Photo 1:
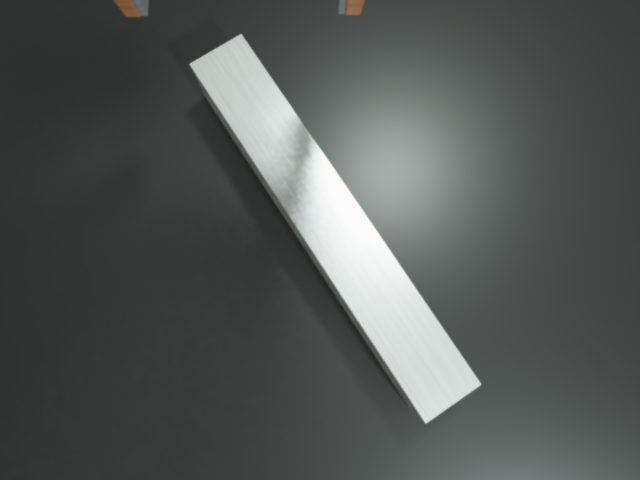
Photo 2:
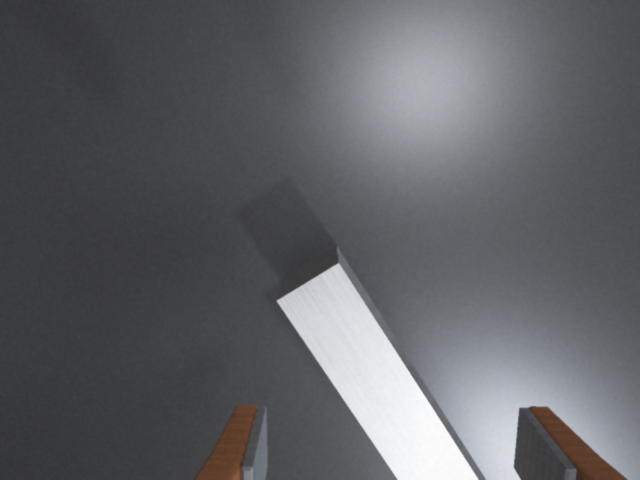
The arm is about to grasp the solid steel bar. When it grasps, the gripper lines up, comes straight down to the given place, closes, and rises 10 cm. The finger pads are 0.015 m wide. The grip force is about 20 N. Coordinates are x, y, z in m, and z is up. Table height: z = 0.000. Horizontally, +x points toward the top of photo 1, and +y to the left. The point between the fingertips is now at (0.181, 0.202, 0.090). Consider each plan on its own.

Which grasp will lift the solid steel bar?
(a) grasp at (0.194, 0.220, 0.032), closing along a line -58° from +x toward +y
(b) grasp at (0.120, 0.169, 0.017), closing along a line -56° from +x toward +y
(b)

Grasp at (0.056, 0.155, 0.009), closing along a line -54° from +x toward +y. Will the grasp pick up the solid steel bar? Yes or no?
No

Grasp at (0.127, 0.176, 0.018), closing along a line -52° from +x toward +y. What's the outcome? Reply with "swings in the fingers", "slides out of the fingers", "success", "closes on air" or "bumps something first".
success
